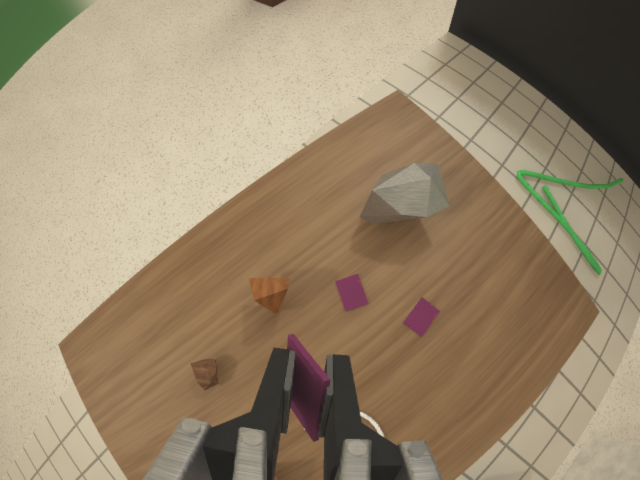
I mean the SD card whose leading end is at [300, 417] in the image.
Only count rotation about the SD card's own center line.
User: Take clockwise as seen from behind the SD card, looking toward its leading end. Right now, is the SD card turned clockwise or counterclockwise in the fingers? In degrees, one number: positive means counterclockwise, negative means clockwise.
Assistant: 32
